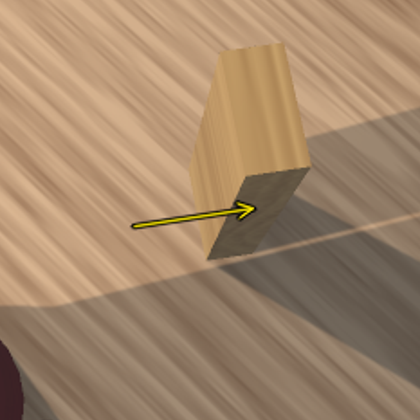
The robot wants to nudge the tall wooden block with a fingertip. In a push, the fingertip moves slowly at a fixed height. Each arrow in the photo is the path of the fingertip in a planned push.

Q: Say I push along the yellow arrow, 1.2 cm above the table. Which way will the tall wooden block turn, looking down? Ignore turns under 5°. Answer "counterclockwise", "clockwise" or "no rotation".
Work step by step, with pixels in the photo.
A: The push goes from (133, 226) to (252, 208).
In the photo, it goes mostly right.
The center of mass is at (238, 168). Projected to the push's height, it's at (225, 198).
The push's line passes below the center of mass.
Pushing right, below the center of mass, turns it counterclockwise.
Answer: counterclockwise
